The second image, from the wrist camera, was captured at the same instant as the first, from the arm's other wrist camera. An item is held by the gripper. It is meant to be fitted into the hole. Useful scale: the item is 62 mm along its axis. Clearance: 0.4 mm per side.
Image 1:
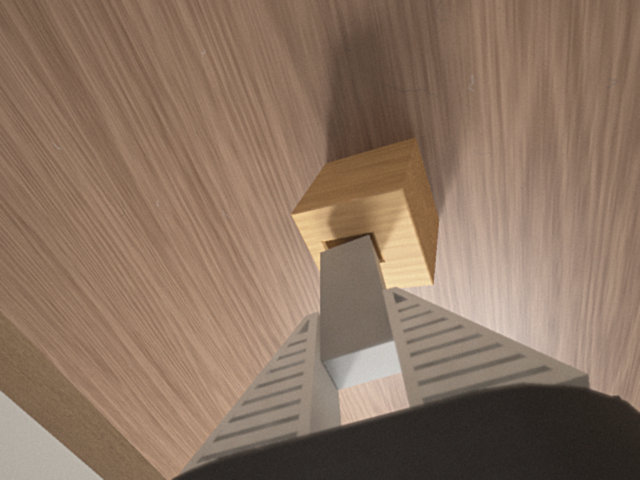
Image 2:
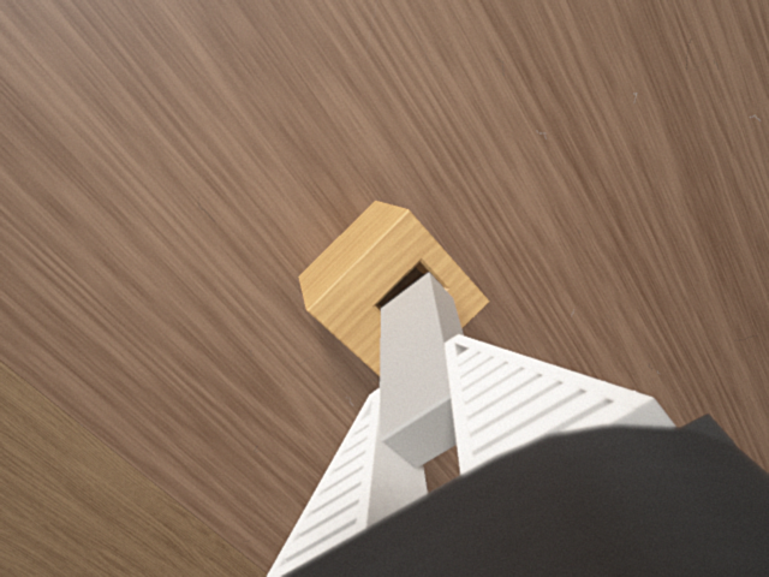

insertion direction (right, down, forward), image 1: [0.29, -0.57, 0.77]
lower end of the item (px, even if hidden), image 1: [349, 255]
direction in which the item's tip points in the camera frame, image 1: [0.00, -0.47, 0.88]
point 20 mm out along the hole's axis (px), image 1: [341, 280]
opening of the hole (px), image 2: [411, 297]
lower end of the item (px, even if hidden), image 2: [416, 302]
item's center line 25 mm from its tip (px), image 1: [354, 289]

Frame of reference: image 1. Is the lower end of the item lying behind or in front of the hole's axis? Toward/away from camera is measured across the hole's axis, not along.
in front

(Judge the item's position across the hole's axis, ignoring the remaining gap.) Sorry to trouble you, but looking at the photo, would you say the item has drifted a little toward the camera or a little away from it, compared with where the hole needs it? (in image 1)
toward
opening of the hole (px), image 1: [352, 251]
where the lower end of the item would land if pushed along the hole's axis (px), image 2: [413, 299]
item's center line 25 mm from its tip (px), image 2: [421, 342]

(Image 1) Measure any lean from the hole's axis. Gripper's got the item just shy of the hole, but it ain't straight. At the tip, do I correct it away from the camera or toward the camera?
Toward

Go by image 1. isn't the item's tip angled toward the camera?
no

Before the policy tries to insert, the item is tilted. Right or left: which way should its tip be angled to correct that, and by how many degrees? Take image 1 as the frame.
Right, 14 degrees

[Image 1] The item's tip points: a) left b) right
a
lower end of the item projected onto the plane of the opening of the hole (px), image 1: [352, 249]
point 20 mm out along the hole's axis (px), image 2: [429, 313]

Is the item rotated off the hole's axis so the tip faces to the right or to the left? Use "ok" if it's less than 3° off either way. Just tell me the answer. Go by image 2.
right

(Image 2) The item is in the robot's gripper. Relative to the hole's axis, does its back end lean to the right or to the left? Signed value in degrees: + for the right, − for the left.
-13

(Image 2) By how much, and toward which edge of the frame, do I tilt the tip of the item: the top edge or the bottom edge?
14° toward the bottom edge
